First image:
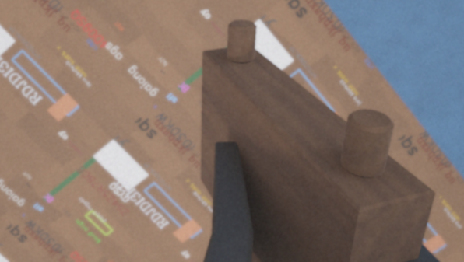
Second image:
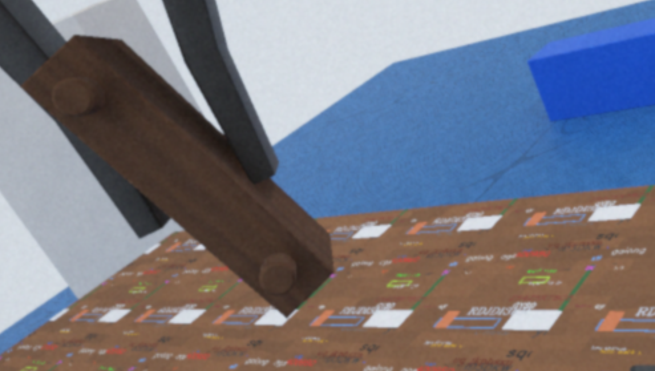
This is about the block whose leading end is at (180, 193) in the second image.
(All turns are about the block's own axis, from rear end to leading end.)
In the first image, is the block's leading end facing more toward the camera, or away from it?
toward
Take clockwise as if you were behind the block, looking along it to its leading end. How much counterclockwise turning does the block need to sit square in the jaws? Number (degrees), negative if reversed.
+19
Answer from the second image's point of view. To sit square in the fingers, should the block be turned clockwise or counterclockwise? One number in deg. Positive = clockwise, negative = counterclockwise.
+19
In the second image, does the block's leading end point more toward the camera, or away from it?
toward
